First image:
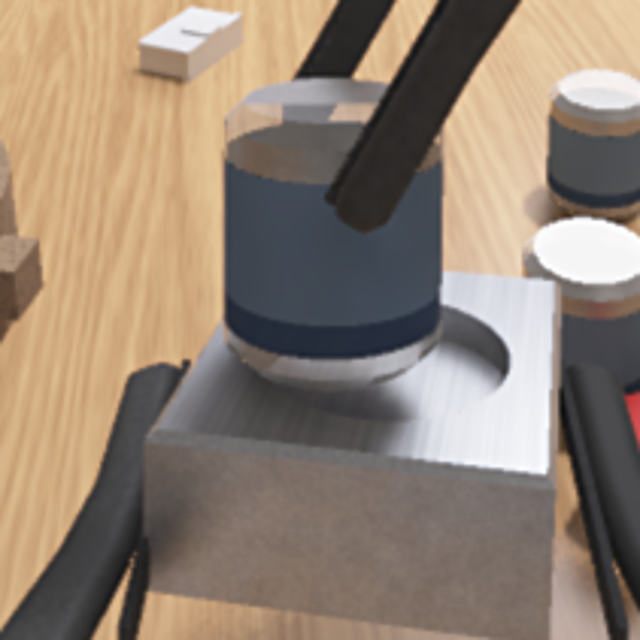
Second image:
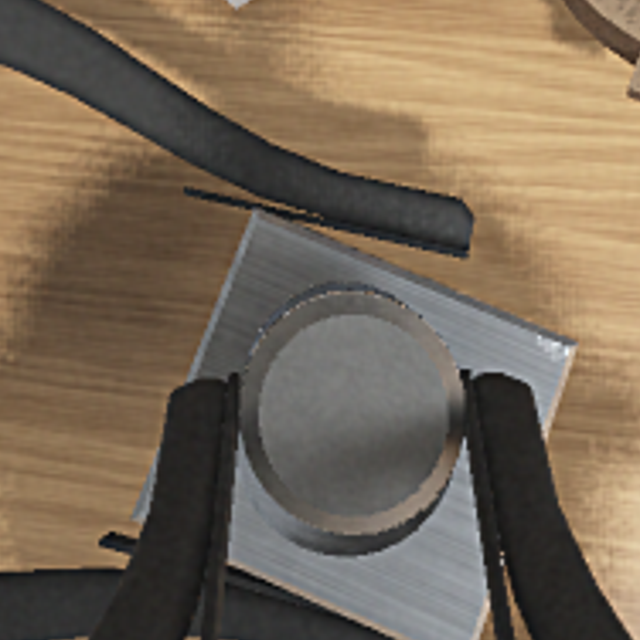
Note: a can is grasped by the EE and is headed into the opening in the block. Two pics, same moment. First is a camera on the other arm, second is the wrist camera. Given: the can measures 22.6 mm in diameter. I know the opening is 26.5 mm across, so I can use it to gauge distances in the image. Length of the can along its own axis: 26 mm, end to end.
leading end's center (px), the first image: (332, 347)
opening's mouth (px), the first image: (385, 351)
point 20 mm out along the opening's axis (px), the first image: (390, 170)
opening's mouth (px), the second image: (344, 433)
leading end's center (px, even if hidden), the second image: (342, 381)
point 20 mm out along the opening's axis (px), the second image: (344, 464)
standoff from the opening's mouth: 1.2 mm
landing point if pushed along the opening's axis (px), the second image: (342, 380)
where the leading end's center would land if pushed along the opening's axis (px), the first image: (332, 357)
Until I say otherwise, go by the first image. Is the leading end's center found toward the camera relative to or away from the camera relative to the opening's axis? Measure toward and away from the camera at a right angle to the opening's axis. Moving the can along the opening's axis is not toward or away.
toward
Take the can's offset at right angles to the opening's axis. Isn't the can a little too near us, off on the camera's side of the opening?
Yes
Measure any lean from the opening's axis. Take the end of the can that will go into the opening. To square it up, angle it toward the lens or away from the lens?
Away from the lens
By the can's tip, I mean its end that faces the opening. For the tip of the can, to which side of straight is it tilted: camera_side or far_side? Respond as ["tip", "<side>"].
["tip", "camera_side"]
